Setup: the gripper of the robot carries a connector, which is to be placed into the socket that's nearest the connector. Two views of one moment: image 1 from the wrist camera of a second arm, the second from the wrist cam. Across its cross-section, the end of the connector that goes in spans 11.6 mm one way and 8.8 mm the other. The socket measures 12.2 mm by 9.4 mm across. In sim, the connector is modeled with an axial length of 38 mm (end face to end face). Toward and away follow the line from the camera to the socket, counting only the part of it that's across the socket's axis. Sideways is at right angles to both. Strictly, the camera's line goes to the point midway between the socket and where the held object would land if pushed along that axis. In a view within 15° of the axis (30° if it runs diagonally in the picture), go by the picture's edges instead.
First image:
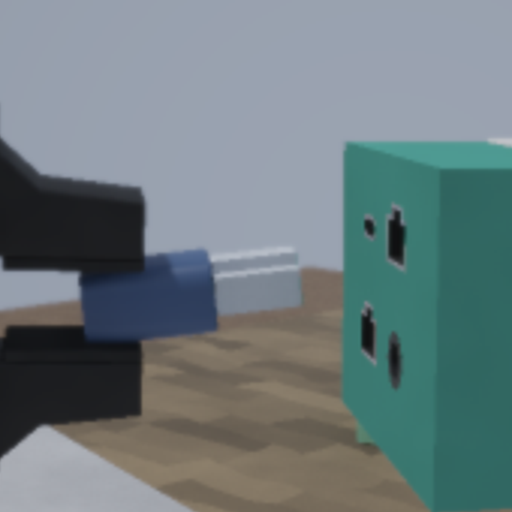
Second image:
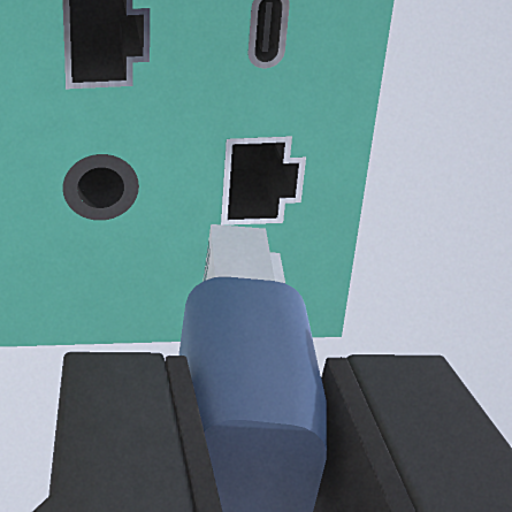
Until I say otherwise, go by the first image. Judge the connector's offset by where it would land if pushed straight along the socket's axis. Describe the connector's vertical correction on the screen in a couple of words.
Move it up
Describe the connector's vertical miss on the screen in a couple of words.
Too far down
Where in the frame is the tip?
[297, 279]
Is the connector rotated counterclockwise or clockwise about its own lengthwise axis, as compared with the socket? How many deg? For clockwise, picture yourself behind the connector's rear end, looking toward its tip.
Clockwise, 4 deg
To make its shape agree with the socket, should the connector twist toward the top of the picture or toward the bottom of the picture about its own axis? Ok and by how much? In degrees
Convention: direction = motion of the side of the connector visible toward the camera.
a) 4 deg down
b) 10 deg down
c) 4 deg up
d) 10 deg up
c
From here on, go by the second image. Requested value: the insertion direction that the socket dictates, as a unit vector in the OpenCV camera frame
[0.03, -0.54, 0.84]
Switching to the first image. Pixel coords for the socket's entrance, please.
[396, 241]
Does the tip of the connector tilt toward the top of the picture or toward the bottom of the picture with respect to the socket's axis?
Up
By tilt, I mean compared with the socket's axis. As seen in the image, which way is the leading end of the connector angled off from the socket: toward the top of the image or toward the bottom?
top
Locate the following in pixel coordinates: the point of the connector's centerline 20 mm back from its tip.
[184, 292]
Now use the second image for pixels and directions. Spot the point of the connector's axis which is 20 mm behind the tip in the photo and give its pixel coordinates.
[242, 363]
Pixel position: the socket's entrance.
[255, 181]
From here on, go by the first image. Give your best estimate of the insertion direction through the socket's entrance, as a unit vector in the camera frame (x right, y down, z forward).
[0.97, -0.02, 0.23]
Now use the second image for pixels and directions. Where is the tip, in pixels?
[231, 265]
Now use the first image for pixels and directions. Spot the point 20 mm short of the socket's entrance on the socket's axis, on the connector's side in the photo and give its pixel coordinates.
[285, 243]
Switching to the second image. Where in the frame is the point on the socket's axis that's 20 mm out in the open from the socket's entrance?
[285, 261]
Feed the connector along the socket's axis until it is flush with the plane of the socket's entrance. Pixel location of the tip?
[211, 193]
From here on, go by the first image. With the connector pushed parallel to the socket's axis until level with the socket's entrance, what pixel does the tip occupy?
[398, 277]
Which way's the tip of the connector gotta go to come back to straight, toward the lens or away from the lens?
Away
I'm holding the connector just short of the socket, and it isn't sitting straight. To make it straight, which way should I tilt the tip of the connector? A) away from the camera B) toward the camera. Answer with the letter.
A
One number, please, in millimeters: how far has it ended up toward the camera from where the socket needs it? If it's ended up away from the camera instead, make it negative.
+0.7 mm
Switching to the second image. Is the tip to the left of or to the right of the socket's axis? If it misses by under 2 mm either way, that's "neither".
Left
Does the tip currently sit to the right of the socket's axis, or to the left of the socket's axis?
Left
